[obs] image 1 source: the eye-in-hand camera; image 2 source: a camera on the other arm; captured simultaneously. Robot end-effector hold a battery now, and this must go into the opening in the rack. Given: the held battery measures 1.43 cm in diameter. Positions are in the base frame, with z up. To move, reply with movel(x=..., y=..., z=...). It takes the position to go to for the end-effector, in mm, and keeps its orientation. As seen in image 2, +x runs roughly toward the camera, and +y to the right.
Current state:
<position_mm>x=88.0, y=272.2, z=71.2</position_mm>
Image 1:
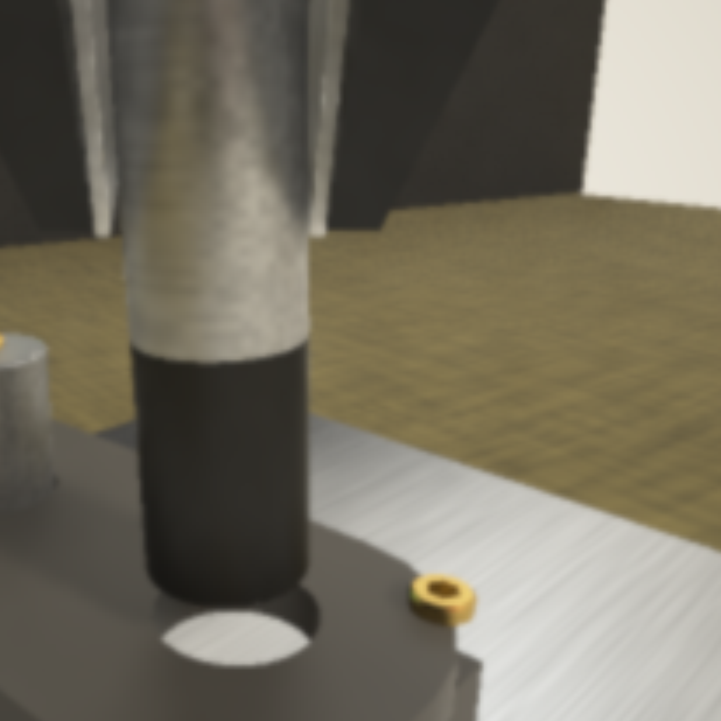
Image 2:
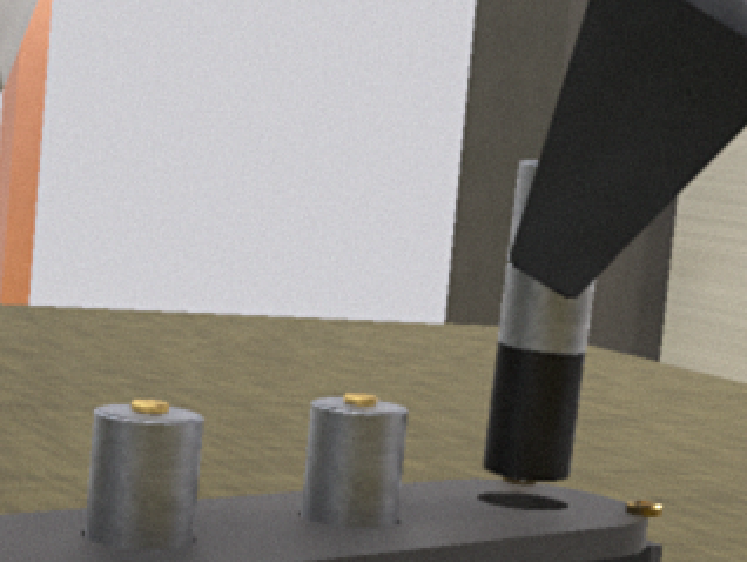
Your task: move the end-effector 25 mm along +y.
movel(x=88.0, y=297.2, z=71.2)
